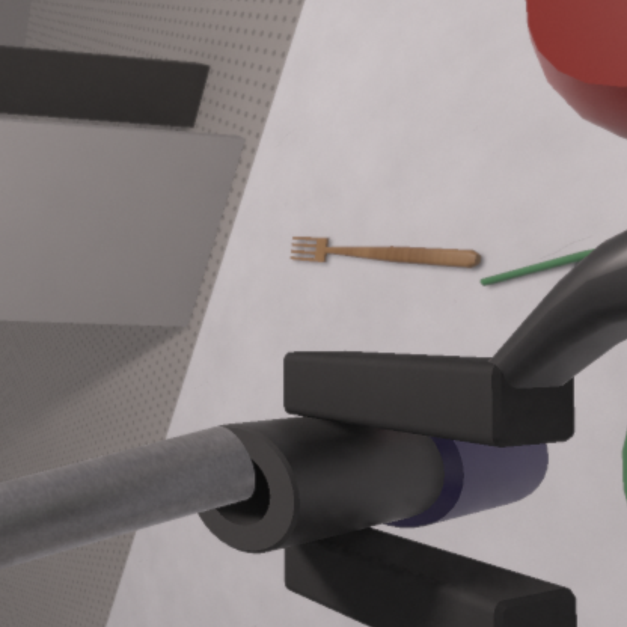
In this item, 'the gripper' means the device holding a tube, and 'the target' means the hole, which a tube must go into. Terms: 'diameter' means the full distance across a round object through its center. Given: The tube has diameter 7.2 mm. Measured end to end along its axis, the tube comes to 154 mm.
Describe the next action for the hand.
Swing the tube's back end 6 deg toward the top of the picture and 21 deg to the near side, pivoting on its tip. Shift the tube 3 mm toward the bottom of the picture and 11 mm to the far side. Then slide it straight in.
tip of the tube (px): (229, 462)
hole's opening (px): (236, 487)
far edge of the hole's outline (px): (207, 491)
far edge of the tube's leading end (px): (209, 465)
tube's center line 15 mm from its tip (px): (87, 501)
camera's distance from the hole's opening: 9.0 cm
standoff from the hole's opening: 14 mm
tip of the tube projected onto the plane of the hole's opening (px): (316, 450)
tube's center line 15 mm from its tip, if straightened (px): (113, 479)
